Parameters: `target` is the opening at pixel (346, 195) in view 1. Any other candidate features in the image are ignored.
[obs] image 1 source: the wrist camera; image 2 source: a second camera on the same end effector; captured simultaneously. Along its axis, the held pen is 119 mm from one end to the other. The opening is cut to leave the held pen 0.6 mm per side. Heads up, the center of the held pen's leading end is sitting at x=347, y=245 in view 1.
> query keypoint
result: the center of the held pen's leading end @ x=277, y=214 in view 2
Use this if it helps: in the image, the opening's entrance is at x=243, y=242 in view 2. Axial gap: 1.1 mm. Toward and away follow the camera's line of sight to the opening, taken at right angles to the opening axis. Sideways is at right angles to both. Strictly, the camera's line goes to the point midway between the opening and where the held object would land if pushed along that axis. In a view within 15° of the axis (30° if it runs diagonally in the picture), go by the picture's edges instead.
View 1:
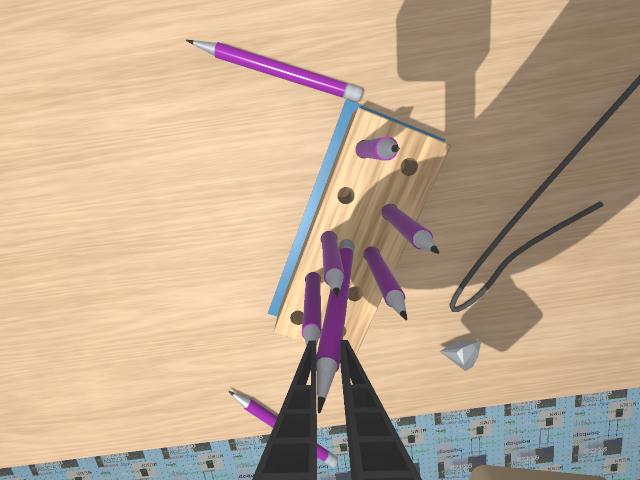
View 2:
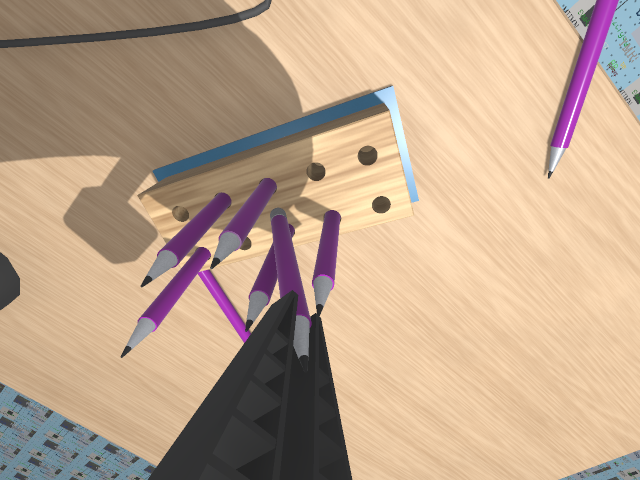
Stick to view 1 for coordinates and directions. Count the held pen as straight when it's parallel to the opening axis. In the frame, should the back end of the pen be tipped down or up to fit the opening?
up
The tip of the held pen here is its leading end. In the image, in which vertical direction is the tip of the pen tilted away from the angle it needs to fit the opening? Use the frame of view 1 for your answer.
Up
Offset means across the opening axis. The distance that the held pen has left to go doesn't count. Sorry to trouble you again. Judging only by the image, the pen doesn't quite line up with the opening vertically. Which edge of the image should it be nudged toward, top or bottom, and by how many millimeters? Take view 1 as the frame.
Top, 31 mm
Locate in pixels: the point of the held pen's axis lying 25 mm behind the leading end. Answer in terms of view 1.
x=343, y=265
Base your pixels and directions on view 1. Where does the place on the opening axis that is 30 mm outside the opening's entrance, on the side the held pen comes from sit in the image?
x=350, y=202
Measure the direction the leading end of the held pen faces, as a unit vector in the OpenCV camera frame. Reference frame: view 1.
[0.15, -0.45, 0.88]
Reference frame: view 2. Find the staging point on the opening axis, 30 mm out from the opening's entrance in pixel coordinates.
x=227, y=268
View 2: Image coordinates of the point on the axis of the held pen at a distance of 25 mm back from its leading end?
x=281, y=232
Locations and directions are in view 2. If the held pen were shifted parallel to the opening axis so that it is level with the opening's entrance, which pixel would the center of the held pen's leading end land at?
x=278, y=213
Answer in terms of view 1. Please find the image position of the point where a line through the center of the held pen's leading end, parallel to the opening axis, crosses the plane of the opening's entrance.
x=346, y=244
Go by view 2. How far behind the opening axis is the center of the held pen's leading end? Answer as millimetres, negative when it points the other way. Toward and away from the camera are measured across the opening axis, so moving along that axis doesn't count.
-30
